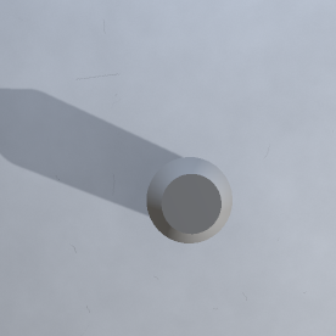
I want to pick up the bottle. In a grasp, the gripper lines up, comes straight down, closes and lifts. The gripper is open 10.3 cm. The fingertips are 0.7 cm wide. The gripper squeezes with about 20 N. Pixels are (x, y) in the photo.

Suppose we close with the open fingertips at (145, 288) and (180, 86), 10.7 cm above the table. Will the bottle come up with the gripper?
No
